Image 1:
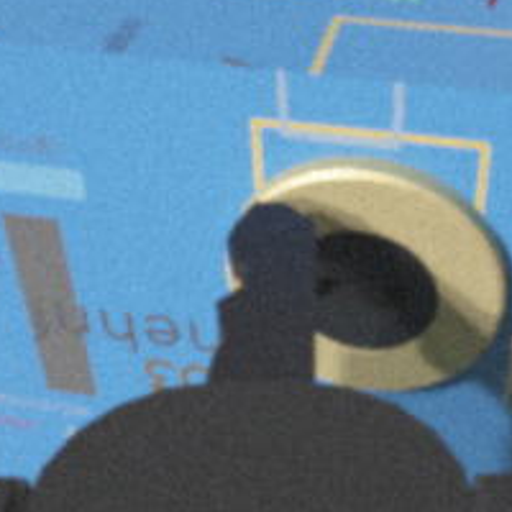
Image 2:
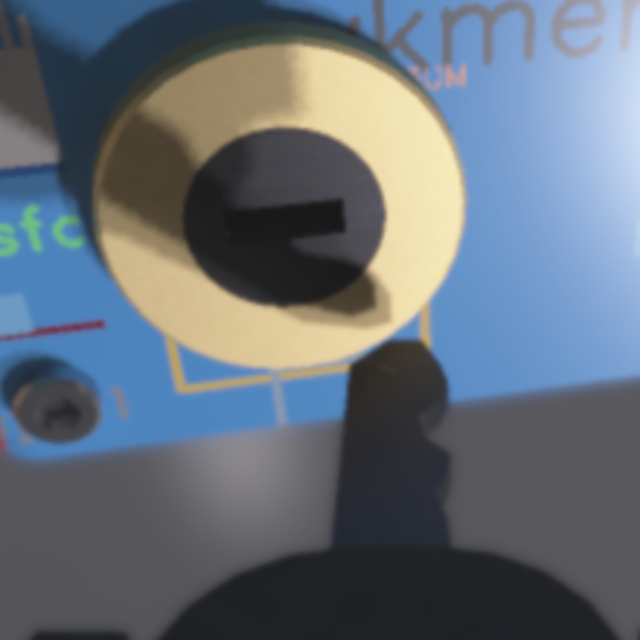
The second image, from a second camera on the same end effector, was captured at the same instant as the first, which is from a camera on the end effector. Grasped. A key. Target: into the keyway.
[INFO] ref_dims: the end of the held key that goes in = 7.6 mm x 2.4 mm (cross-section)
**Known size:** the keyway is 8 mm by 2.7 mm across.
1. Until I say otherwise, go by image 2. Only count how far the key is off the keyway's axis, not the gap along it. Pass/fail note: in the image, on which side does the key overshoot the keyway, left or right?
Right

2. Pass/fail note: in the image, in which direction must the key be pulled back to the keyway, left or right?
Left

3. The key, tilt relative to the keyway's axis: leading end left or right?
right

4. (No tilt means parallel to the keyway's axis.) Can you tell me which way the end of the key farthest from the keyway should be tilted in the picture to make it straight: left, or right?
Right

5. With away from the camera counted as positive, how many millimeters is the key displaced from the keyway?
11 mm

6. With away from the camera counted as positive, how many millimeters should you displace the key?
-11 mm
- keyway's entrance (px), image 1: (362, 292)
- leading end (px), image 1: (269, 212)
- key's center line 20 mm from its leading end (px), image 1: (259, 387)
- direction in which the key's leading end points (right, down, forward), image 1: [-0.01, -0.70, 0.71]
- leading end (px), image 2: (406, 351)
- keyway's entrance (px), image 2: (286, 221)
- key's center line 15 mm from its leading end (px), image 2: (397, 495)
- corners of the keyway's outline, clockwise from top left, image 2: (223, 210), (343, 197), (346, 232), (229, 246)
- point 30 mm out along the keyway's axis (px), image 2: (347, 527)
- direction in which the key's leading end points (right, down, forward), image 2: [-0.01, -0.70, 0.71]
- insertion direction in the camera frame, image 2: [-0.21, -0.68, 0.70]
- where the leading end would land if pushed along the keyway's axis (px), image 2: (399, 328)
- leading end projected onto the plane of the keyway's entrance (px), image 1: (278, 191)

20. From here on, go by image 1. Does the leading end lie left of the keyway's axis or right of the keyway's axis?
left

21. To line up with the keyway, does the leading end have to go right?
yes
